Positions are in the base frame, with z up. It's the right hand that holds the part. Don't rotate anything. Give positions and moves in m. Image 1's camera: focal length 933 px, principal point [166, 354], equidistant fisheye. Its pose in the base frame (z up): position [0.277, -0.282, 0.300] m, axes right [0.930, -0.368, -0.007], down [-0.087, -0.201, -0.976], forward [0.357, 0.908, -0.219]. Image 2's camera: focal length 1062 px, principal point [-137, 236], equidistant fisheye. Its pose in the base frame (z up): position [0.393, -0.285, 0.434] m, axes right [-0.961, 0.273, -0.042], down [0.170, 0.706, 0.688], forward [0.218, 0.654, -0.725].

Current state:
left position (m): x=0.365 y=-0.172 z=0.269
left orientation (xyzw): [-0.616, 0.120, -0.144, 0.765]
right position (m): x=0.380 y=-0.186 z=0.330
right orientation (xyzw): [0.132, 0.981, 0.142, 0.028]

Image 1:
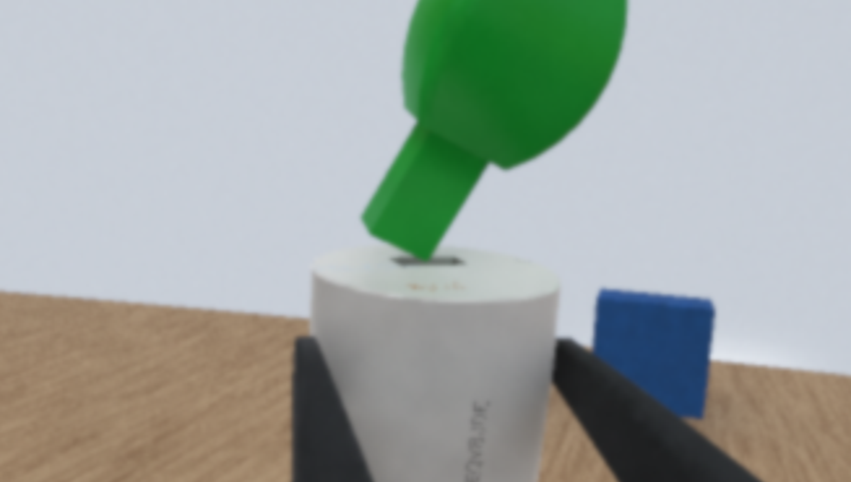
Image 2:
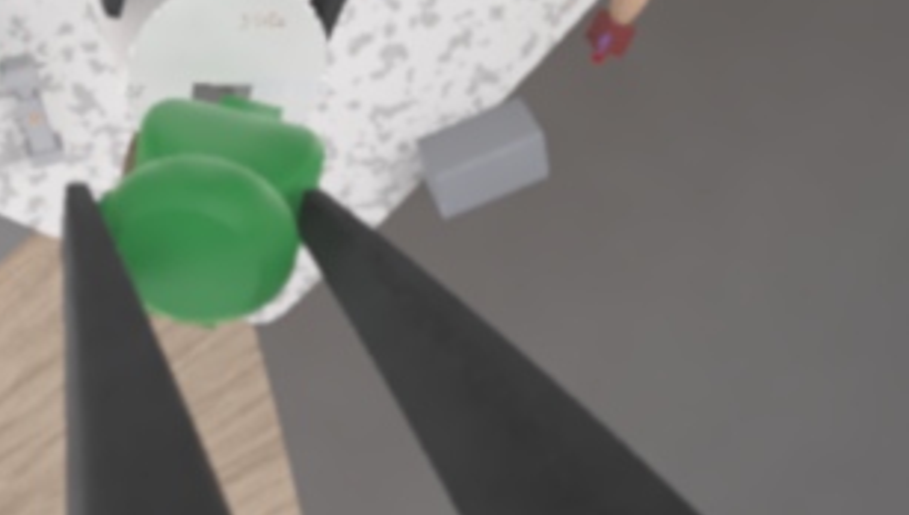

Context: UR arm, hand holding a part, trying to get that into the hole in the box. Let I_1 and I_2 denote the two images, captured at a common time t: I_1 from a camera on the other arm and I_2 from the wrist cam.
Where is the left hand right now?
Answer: x=0.365 y=-0.172 z=0.269
